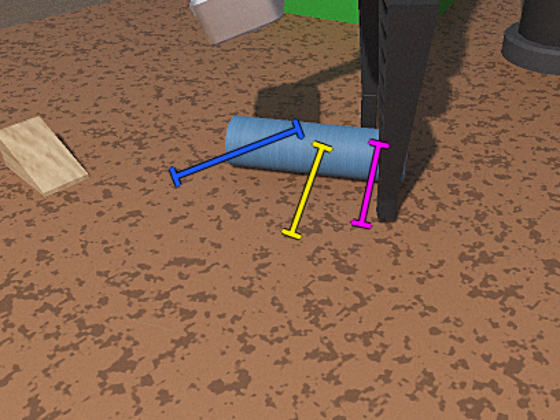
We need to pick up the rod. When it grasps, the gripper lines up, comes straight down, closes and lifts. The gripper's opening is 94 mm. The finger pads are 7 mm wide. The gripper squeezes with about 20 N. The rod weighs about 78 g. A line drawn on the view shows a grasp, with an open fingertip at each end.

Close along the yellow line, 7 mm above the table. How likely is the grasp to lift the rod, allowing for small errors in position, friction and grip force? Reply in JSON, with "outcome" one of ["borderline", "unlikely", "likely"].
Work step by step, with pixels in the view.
Open fingertips: [291, 234] and [322, 146]
Way in: clear.
The fingers overlap it by 25 mm from their tips.
Width at the pads: 31 mm
Once gripped, the pads press on it head-on.
Weight: about 78 g
Center of mass: [317, 149], 1 mm horizontally from the middle of where it's gripped
The pads can hold that.
Answer: {"outcome": "likely"}
